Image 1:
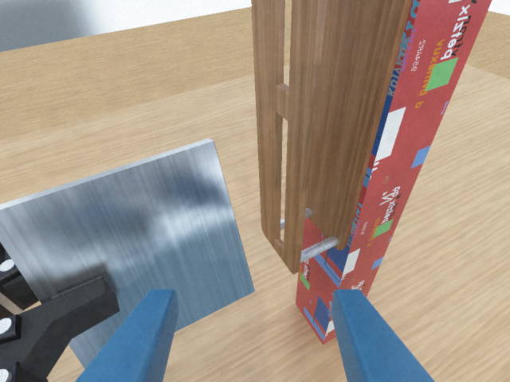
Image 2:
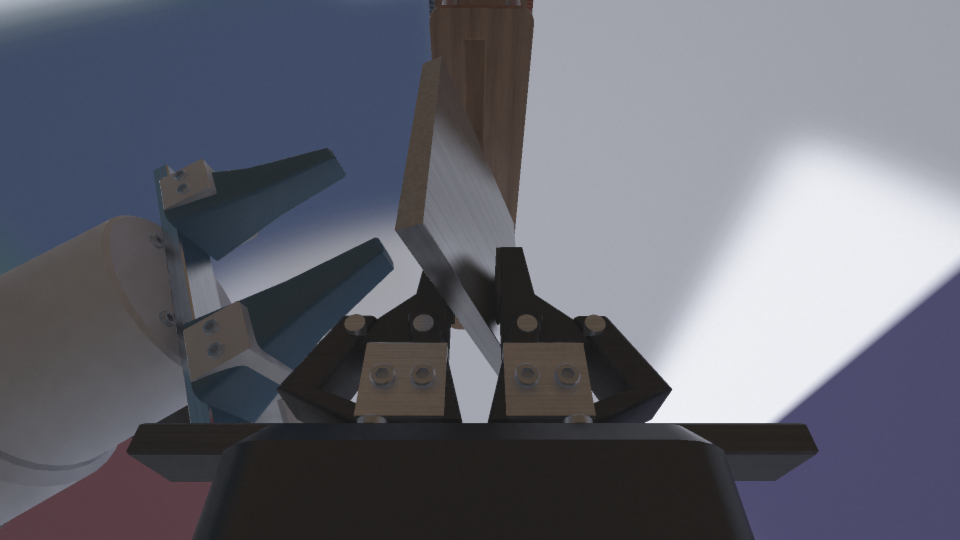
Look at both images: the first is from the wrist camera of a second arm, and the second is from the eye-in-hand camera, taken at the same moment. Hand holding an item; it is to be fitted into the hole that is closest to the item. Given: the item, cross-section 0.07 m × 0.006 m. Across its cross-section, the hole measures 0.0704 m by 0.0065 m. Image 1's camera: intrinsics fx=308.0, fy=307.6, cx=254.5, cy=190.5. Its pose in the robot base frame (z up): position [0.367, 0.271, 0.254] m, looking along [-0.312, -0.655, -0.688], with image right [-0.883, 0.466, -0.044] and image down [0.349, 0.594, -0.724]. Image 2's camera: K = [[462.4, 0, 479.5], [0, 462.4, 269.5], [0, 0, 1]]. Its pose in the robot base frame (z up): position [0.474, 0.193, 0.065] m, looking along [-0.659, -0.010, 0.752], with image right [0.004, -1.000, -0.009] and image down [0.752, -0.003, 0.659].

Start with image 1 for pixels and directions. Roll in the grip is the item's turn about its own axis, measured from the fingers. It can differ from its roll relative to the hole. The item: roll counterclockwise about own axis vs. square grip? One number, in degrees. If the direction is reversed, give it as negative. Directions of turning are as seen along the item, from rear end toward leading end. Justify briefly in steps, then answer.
Across its leading end, its midline runs from (211, 139) to (252, 287)
Square in the fingers, that would run from (224, 151) to (240, 269)
So it's rolled about 21° counterclockwise
Answer: 21
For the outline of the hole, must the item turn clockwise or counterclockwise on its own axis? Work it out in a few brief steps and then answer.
Across its leading end, its midline runs from (211, 139) to (252, 287)
Matched to the hole, that would run from (224, 151) to (240, 269)
So it's rolled about 21° counterclockwise
Answer: clockwise
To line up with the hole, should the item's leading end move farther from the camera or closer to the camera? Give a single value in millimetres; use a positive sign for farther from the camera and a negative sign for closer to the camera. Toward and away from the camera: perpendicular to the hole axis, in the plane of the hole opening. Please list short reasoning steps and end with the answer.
Image 1: leading end at (234, 221), hole at (280, 193)
Image 2: leading end at (475, 155), hole at (474, 135)
Let g be the gap along the axis, d the offset away from image 1's camera, and s the offset downward in image 1
s ≈ 3.7 mm
In image 1 it looks 21.6 mm out along the axis: 0.92 g + 0.38 d - 0.01 s = 21.6
In image 2 it looks 6.6 mm out along the axis: 0.54 g - 0.64 d - 0.54 s = 6.6
Solving: g = 21.6 mm, d = 4.8 mm
Answer: -4.8
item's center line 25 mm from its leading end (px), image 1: (174, 246)
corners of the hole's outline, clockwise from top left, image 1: (276, 113), (286, 122), (282, 249), (276, 240)
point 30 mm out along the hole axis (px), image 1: (213, 220)
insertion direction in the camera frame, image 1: [0.88, -0.35, 0.31]
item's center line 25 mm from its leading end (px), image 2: (474, 202)
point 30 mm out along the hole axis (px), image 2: (474, 184)
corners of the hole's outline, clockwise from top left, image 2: (464, 40), (484, 40), (482, 205), (467, 205)
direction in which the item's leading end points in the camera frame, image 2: [0.00, -0.75, 0.66]
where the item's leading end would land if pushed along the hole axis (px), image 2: (475, 121)
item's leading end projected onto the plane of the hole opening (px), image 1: (279, 202)
